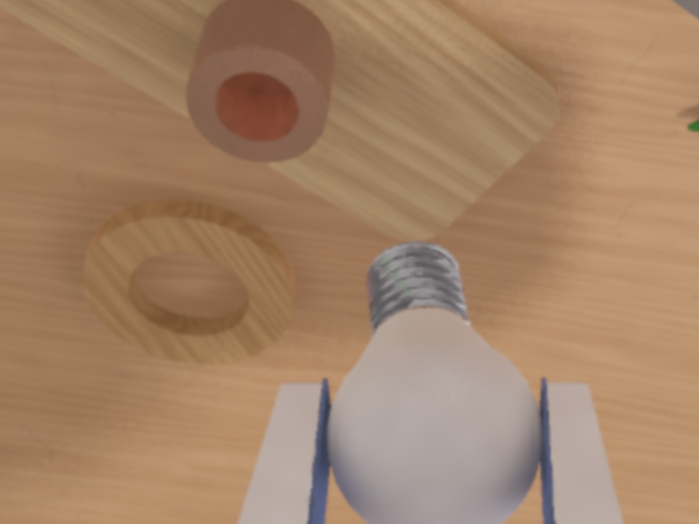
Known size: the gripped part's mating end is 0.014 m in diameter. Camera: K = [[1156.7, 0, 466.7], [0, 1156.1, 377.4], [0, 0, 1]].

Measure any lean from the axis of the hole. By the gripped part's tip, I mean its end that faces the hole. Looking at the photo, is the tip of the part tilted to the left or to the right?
To the left.
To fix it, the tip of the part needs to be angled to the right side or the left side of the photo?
It needs to be angled to the right side.
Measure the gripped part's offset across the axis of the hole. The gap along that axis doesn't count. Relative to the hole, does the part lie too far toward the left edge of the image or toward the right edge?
It lies too far toward the right edge.
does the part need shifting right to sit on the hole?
no
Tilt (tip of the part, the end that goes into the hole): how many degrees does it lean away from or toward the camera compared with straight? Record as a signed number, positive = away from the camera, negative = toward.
2°
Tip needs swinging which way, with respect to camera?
Toward the camera.
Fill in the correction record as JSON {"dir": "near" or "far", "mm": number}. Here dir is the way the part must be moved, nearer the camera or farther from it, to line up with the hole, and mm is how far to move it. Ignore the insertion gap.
{"dir": "far", "mm": 9.2}
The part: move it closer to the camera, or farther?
Farther
